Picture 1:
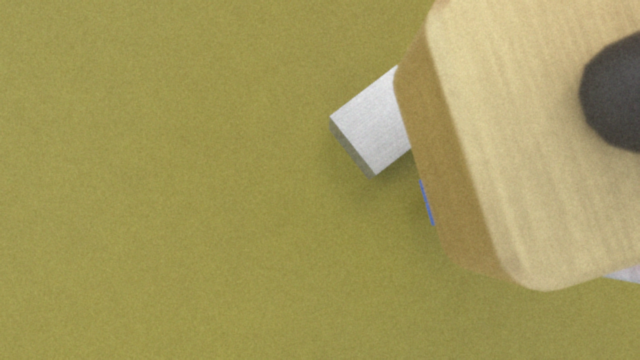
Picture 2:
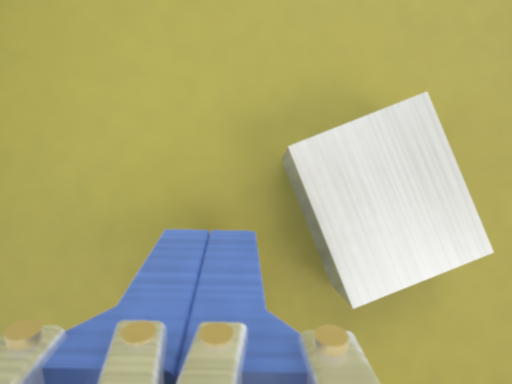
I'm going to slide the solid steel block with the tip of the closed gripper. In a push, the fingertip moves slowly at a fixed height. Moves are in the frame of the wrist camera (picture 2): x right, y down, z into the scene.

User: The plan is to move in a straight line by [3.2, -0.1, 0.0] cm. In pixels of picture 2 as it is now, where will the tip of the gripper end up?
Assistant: [353, 264]

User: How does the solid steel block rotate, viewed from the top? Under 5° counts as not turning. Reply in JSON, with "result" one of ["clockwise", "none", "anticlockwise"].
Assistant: {"result": "anticlockwise"}

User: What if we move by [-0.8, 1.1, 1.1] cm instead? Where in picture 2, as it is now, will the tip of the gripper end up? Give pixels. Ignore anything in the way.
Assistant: [180, 306]

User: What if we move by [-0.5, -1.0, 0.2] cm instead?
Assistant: [187, 224]
